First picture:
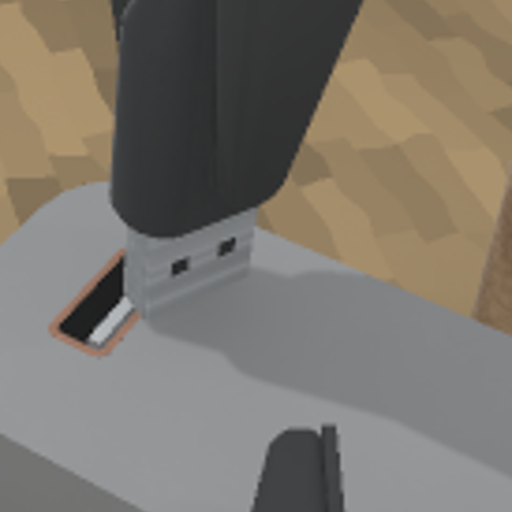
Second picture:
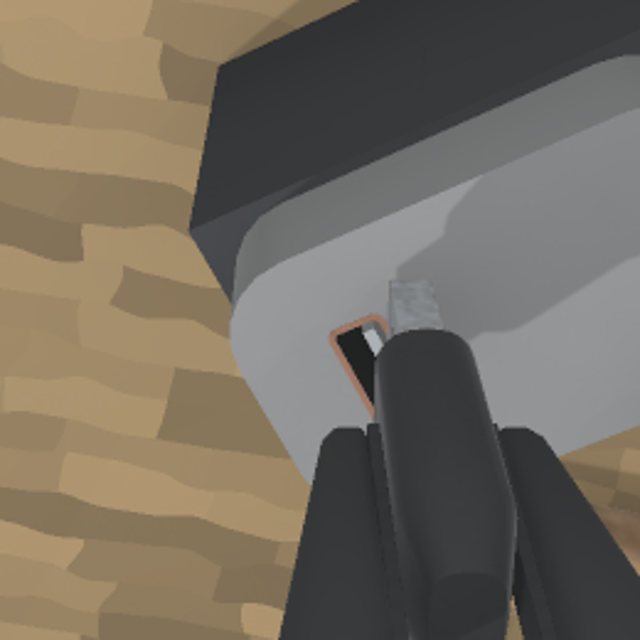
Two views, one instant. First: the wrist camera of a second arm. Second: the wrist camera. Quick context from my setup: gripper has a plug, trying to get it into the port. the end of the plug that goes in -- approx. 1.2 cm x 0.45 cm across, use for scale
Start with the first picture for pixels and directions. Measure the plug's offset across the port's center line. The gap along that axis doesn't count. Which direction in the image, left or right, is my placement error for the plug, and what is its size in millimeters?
Right, 7 mm
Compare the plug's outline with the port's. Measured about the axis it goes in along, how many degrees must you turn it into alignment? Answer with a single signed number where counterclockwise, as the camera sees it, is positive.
+26.9 degrees
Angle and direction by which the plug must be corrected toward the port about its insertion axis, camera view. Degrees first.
26.9° counterclockwise
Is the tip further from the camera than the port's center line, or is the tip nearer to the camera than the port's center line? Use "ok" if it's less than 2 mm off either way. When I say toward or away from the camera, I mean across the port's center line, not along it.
ok
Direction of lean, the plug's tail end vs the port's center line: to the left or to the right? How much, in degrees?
0.9° right
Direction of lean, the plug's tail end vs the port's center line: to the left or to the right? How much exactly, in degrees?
0.9° right
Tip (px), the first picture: (185, 285)
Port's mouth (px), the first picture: (114, 299)
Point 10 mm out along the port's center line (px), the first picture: (118, 221)
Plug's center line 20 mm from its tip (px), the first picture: (203, 124)
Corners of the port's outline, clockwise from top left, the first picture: (127, 251), (170, 271), (100, 352), (54, 330)
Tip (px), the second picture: (408, 327)
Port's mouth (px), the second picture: (380, 372)
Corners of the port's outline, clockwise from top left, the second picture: (333, 336), (376, 318), (426, 408), (383, 425)
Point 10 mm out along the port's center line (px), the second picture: (387, 434)
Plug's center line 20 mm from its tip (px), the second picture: (433, 457)
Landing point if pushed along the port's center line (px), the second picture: (407, 321)
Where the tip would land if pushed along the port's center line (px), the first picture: (185, 293)
